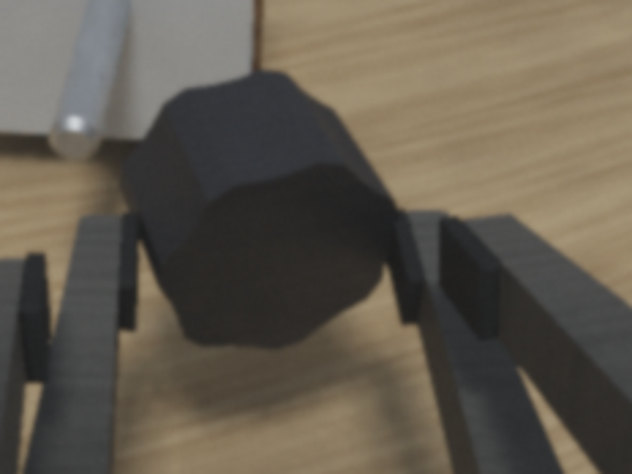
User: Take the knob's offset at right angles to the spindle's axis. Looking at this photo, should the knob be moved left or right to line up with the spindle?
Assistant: It should be moved left.
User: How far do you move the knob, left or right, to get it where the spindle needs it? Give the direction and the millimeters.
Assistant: 21.8 mm left
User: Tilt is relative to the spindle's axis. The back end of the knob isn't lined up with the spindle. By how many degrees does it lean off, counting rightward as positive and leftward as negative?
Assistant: +20°
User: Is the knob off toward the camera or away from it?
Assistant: toward
